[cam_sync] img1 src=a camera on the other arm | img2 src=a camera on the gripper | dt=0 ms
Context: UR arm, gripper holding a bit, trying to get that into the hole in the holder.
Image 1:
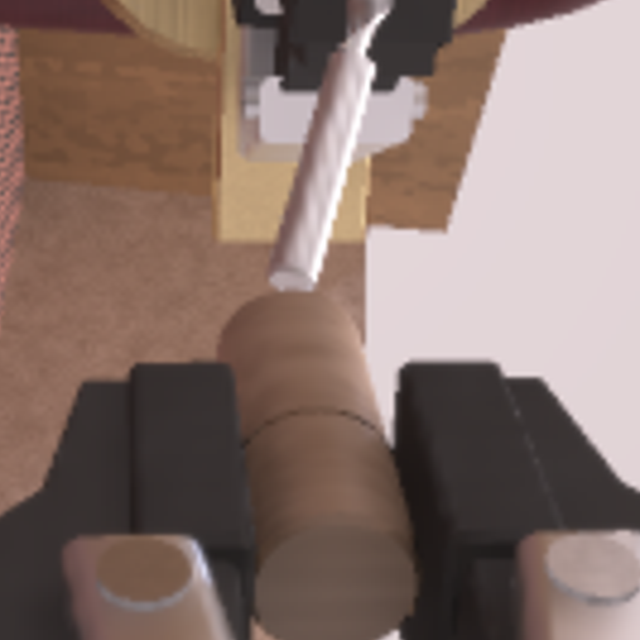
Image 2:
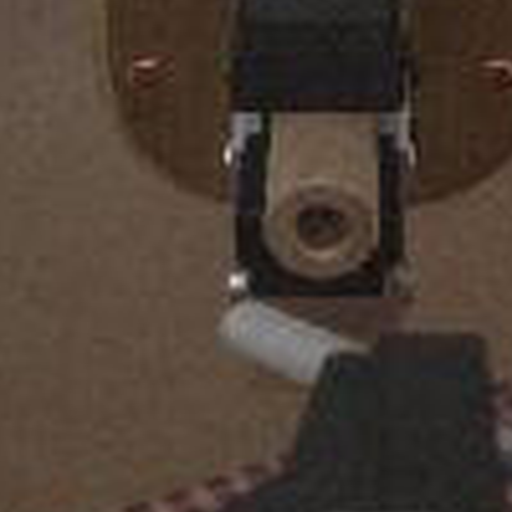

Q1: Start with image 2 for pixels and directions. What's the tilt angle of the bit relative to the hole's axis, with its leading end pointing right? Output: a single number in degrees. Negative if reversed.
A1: -27
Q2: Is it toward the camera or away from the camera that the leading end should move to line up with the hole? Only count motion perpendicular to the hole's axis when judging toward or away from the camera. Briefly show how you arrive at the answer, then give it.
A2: Image 2: leading end at (244, 326), hole at (321, 231)
Image 1: leading end at (289, 283), hole at (288, 348)
Let g be the gap along the axis, d the offset away from image 2's camera, and s the offset to the right in image 2
s ≈ -5.5 mm
In image 2 it looks 7.1 mm out along the axis: 0.5 g + 0.86 d + 0.03 s = 7.1
In image 1 it looks 1.1 mm across the axis (right is positive): -0.99 d + 0.15 s = 1.1
Solving: g = 17.9 mm, d = -1.9 mm
Answer: Away
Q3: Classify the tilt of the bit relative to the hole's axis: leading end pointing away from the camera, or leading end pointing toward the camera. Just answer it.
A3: Away
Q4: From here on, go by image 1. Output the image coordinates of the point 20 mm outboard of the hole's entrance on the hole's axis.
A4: (261, 210)
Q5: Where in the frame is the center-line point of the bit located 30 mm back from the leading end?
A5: (368, 4)
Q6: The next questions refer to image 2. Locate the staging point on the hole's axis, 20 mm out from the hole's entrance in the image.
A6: (317, 368)
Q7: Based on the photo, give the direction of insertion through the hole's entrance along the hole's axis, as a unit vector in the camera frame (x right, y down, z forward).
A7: [-0.06, -0.41, 0.91]
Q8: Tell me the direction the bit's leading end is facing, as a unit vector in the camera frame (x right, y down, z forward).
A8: [-0.54, -0.06, 0.84]
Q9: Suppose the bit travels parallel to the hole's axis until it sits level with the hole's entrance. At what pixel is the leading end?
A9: (256, 207)
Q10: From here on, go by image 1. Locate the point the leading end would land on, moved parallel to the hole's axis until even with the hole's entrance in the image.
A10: (317, 414)
